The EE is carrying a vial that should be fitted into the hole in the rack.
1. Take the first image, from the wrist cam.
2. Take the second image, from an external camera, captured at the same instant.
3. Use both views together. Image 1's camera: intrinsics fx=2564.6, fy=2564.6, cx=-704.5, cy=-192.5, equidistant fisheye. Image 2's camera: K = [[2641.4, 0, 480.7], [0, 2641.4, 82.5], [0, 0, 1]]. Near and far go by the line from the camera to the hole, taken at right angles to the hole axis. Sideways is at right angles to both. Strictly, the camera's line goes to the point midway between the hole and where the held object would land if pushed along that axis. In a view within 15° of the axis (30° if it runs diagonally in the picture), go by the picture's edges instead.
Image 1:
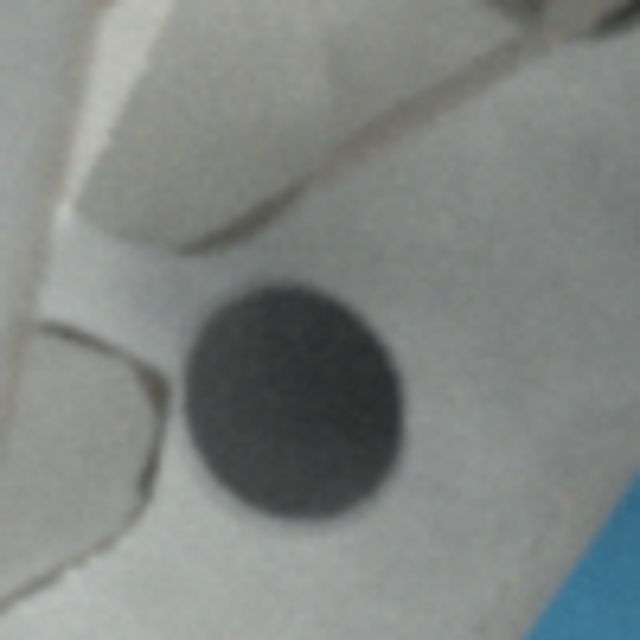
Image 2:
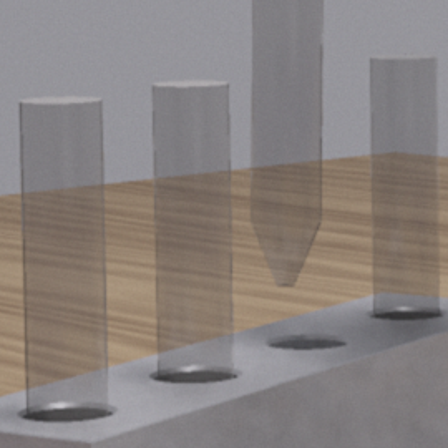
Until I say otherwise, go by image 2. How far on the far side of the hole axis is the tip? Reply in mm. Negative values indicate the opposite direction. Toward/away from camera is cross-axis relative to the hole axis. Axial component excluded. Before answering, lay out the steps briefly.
Image 2: tip at [285, 285], hole at [307, 342]
Image 1: tip at [146, 391], hole at [285, 410]
Let g be the gap along the axis, d the offset away from image 2's camera, and s the offset to the right in image 2
s ≈ -4.9 mm
In image 2 it looks 12.9 mm out along the axis: 0.98 g + 0.17 d = 12.9
In image 1 it looks -6.9 mm across the axis (down is positive): -0.81 d + 0.59 s = -6.9
Solving: g = 12.3 mm, d = 4.9 mm
Final answer: 4.9
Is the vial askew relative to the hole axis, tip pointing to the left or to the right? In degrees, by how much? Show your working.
Tip at [285, 285]
50 mm back along its center line: [287, 66]
If it were straight, that would be at [281, 67]
The difference has a component of 5.4 px to the right
At about 4.41 px/mm, that's 5.4 / 4.41 = 1.2 mm
Its back end leans asin(1.2 / 50) = 1° that way, so its tip points to the left
Final answer: 1° left
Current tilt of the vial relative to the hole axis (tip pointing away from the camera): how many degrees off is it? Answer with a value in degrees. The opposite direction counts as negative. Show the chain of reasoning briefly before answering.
If it were straight, the vial would be seen about 81° from end-on
It's seen about 85° from end-on
Its back end leans 85 - 81 = 4° further from the camera, so its tip points nearer to the camera
Final answer: -4
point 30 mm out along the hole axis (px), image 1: [89, 551]
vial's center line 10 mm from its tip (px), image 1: [79, 425]
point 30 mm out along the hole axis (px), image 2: [305, 210]
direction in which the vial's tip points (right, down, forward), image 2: [-0.01, 1.00, 0.01]
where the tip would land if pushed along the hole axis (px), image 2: [286, 338]
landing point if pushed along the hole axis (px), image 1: [221, 342]
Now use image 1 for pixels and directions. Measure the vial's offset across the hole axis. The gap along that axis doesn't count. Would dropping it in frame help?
Yes
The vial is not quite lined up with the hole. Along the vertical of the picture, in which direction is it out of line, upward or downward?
Upward
